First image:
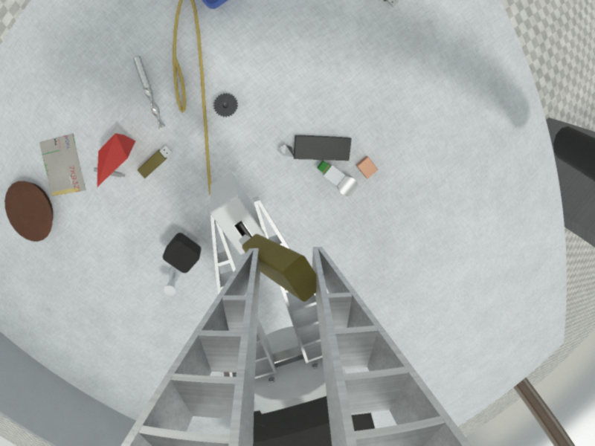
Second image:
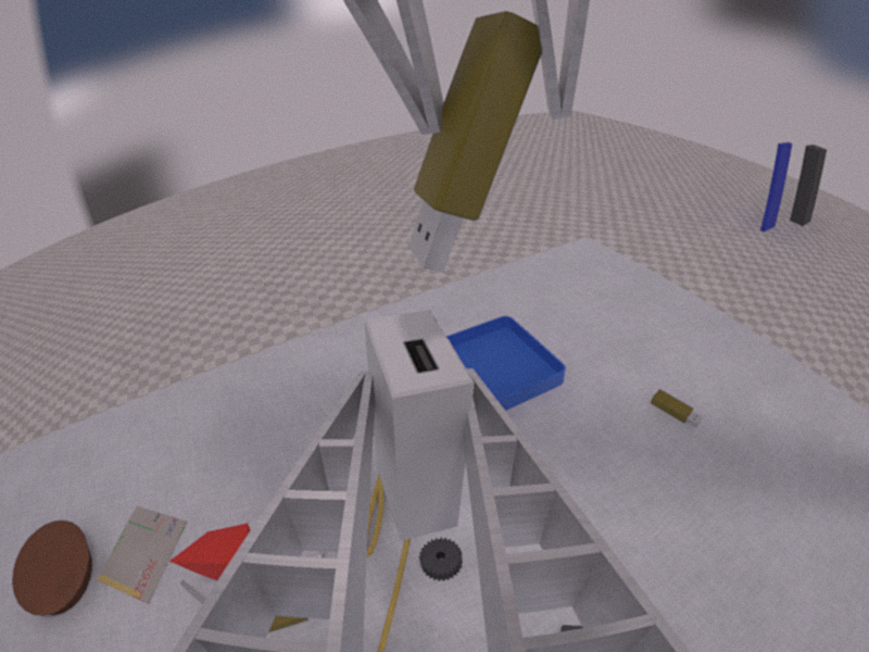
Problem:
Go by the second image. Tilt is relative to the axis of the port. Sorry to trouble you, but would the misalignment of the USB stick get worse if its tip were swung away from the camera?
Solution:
No

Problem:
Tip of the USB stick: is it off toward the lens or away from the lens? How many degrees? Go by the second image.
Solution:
Toward the lens, 8°

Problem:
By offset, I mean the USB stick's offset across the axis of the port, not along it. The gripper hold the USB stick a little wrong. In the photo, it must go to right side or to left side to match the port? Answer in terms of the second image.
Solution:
Left side

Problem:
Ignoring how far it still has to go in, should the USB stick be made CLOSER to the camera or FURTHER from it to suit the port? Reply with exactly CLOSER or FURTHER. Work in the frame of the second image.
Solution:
CLOSER

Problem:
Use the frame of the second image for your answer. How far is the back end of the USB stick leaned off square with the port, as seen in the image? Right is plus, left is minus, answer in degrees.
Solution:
18°

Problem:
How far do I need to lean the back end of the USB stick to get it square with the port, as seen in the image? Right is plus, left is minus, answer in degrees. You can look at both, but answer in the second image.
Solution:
-18°
